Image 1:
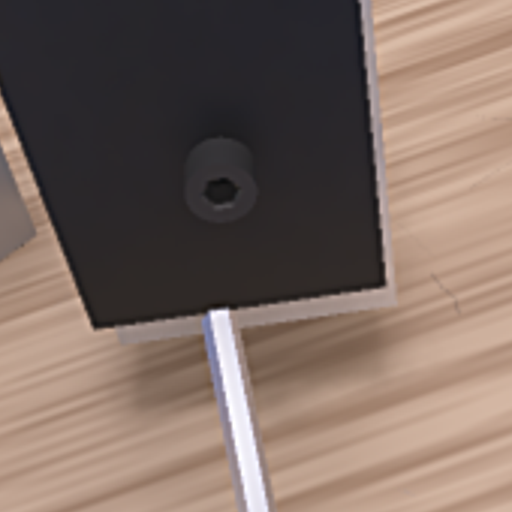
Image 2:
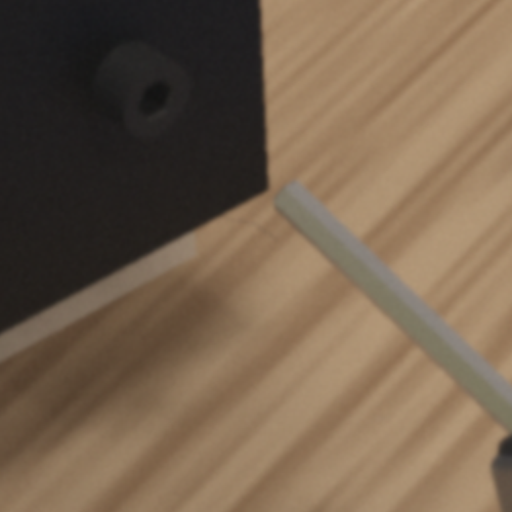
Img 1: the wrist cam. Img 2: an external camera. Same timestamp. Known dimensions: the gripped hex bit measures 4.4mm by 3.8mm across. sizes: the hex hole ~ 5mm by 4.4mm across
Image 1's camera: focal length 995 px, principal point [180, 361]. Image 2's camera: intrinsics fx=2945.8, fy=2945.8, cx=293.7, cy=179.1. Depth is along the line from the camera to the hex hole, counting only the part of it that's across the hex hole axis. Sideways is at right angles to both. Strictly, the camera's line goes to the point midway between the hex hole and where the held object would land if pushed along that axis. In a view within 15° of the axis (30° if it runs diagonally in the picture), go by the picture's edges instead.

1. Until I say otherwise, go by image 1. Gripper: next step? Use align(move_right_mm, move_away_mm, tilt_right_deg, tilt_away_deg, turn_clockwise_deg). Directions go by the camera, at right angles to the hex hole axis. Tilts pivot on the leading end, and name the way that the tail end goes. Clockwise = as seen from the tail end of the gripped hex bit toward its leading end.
align(0.6, -0.3, -9, -20, -8)

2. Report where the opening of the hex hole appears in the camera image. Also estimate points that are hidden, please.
[220, 193]

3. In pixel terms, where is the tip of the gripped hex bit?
[218, 315]

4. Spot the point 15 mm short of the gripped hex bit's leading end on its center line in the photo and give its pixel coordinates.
[240, 428]

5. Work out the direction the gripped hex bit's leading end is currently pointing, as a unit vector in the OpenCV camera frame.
[-0.16, -0.90, 0.40]

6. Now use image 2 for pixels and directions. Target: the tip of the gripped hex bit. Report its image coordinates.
[284, 193]

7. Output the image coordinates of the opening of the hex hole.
[156, 100]

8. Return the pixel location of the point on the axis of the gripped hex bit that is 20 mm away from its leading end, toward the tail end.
[404, 308]

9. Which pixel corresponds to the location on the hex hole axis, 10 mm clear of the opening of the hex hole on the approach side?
[208, 135]

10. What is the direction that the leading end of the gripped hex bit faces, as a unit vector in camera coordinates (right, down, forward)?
[-0.69, -0.66, 0.30]

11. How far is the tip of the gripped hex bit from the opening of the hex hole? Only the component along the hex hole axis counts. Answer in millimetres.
24.5 mm

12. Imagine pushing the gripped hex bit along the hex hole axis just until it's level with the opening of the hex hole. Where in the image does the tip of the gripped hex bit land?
[152, 104]

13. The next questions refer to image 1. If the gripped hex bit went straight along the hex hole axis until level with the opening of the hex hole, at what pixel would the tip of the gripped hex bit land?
[216, 195]

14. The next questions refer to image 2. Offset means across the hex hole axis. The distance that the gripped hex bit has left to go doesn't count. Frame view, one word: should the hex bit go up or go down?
up

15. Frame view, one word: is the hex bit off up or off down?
down

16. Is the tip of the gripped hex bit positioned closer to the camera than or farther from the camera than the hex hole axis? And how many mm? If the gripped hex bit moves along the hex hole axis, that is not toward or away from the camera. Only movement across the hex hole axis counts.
0.2 mm closer

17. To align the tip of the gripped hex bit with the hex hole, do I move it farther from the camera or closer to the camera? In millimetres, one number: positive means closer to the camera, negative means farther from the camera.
-0.2
